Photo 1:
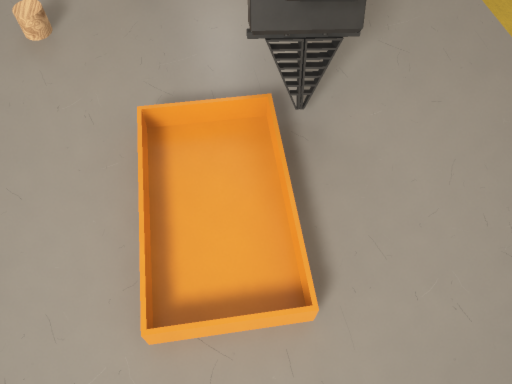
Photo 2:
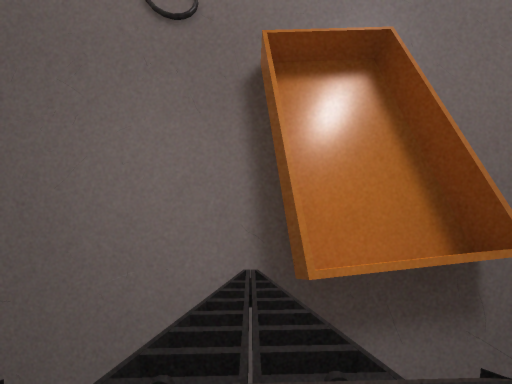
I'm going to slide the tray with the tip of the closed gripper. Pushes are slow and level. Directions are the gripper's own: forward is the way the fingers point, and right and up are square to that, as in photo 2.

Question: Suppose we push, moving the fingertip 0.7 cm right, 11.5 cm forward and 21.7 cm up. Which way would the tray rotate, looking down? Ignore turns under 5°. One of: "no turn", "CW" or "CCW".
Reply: no turn

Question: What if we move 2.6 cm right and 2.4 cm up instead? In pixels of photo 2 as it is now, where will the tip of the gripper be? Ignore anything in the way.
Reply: [295, 235]

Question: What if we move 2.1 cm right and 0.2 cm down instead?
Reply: [286, 277]

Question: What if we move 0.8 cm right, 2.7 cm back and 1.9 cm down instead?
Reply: [268, 343]

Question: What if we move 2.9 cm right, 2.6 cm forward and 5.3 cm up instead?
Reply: [291, 183]

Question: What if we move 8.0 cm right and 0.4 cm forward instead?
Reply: [378, 270]
